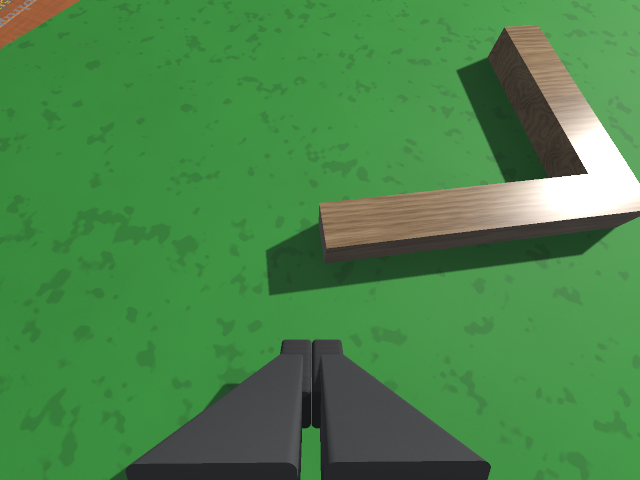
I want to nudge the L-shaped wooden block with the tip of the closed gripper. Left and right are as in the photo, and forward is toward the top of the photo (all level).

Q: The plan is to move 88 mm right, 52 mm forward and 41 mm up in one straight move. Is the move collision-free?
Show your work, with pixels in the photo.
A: Path of the gripper's tip: (311, 356) to (621, 157)
Height above the table: 12 mm to 54 mm
Nothing is in the way.
Answer: Yes

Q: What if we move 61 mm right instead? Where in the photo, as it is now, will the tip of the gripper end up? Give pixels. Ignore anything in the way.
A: (488, 356)

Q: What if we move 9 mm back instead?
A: (311, 385)

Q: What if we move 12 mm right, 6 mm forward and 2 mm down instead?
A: (344, 336)
